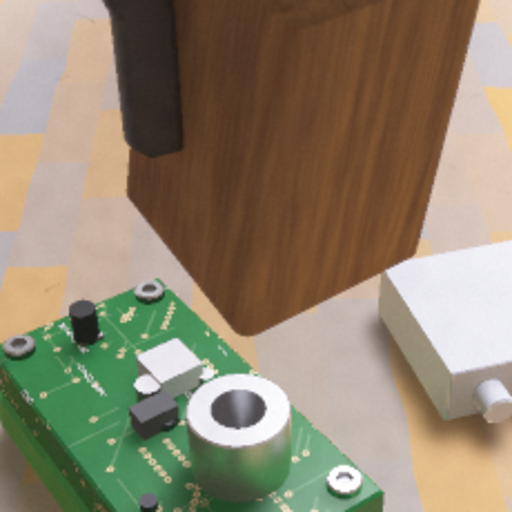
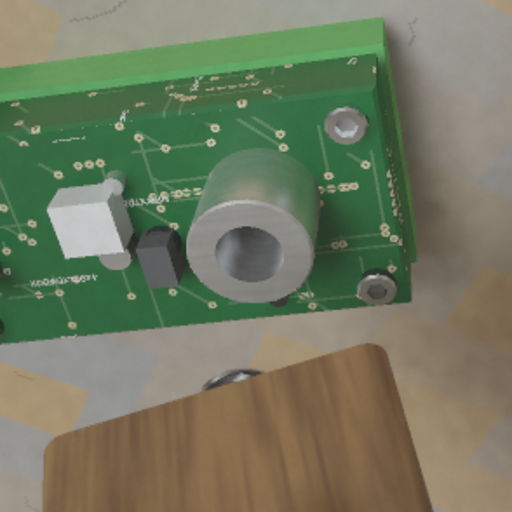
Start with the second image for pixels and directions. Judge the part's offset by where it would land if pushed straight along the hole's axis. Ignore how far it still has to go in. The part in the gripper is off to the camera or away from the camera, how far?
To the camera, 4.4 mm.

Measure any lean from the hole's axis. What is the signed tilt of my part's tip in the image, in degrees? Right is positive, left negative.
-15°

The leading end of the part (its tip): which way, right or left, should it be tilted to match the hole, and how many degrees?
Right, 15°

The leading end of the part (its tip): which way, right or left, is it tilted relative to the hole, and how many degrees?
Left, 15°

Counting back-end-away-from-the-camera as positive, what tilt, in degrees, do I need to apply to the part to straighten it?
4 degrees

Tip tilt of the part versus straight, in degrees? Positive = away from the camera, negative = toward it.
+4°

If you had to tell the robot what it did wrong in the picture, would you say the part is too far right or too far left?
I'd say it's too far right.

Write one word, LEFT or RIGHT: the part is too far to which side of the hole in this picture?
RIGHT
